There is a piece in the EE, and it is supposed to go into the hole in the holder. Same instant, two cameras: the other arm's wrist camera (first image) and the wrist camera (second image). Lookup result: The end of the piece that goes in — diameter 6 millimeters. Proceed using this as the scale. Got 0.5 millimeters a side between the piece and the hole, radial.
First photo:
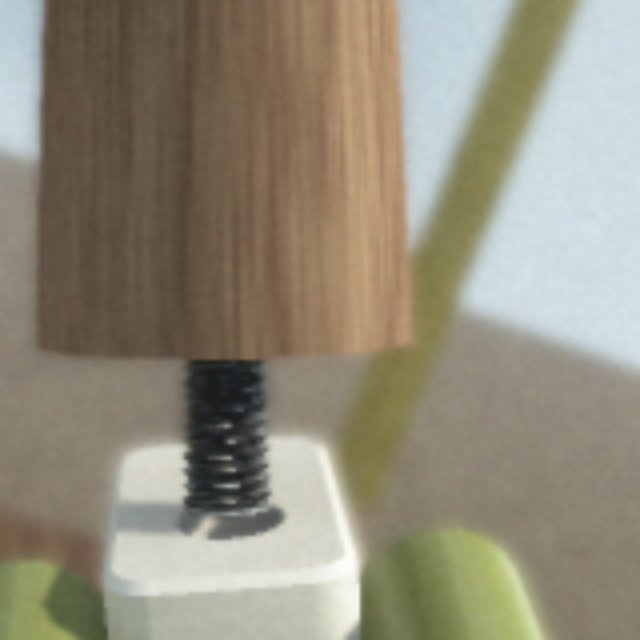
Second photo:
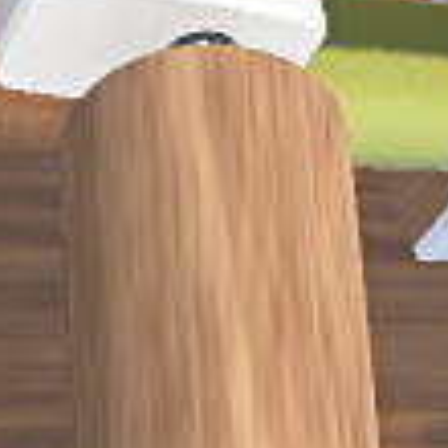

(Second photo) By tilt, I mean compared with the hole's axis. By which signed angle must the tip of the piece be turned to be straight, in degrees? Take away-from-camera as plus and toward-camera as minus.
-8°
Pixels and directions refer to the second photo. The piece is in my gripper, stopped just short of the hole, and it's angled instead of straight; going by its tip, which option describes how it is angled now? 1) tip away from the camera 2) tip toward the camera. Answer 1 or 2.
1
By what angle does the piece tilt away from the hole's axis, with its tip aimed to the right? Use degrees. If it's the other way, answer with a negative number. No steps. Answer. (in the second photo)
+6
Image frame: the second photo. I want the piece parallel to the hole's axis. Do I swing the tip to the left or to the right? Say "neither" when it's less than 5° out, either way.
Left
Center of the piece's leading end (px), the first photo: (227, 509)
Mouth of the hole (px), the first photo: (229, 518)
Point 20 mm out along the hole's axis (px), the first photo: (207, 217)
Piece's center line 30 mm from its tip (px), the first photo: (220, 47)
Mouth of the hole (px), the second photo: (199, 59)
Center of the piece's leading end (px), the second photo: (199, 64)
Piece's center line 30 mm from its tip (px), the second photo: (216, 328)
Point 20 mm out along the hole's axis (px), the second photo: (240, 240)
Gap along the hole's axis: 0.0006 m
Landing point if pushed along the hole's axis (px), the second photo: (198, 59)
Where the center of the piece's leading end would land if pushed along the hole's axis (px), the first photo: (228, 518)
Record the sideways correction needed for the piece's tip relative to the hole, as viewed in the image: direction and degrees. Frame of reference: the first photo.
Right, 3°
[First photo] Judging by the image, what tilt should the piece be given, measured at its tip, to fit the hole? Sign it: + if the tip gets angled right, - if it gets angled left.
3°
